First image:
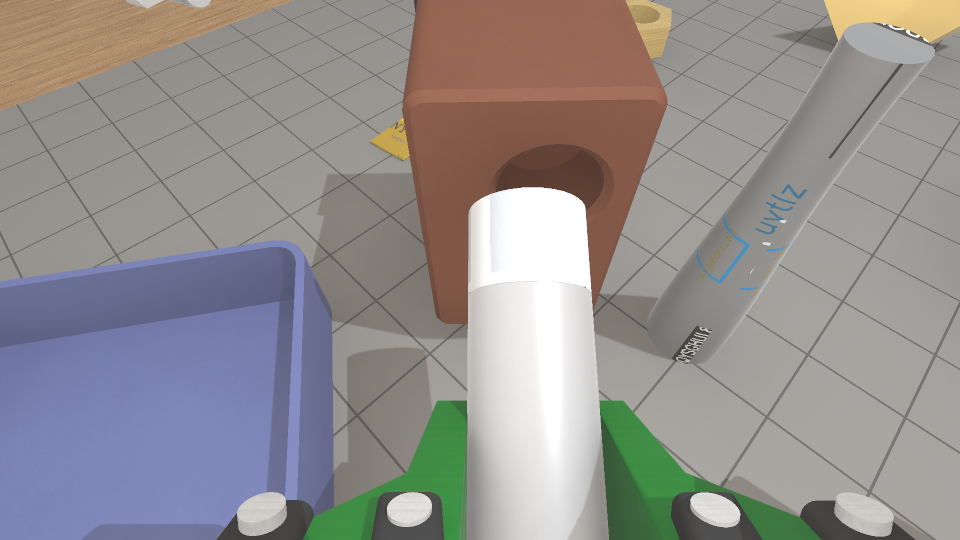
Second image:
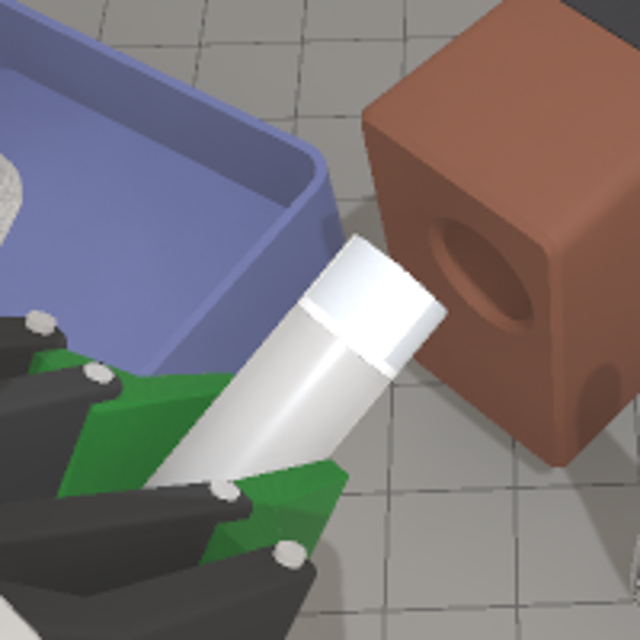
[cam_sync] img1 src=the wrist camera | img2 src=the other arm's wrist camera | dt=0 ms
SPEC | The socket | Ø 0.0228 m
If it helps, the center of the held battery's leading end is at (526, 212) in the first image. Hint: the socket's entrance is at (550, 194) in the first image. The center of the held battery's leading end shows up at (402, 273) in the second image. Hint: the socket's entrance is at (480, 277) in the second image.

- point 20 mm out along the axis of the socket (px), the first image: (561, 271)
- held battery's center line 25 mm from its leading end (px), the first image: (530, 350)
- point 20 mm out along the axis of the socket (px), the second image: (402, 346)
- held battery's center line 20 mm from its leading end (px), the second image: (328, 361)
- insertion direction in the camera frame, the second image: [0.66, -0.66, 0.35]
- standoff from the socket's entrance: 12 mm
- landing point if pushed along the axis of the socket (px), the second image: (451, 231)
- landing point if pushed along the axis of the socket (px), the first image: (521, 166)
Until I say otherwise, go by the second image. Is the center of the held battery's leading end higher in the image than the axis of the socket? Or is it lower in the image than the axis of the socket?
higher
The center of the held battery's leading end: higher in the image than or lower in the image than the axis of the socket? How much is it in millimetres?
10 mm higher
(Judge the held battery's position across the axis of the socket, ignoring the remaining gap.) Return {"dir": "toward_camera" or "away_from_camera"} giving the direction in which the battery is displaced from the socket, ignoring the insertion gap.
{"dir": "toward_camera"}
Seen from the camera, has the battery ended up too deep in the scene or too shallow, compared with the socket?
Too shallow
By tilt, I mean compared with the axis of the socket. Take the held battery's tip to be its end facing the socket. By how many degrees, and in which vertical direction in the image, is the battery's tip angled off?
9° up
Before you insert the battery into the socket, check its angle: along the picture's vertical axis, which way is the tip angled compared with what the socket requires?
Up
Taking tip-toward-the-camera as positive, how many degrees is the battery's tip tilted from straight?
17 degrees
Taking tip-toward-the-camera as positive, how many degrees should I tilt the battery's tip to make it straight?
-17 degrees
